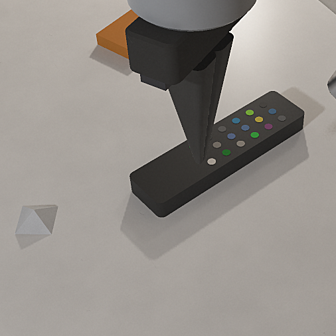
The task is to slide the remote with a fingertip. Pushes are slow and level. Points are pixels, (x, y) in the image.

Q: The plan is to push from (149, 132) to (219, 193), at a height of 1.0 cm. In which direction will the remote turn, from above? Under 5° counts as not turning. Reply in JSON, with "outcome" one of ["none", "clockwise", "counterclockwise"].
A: {"outcome": "counterclockwise"}
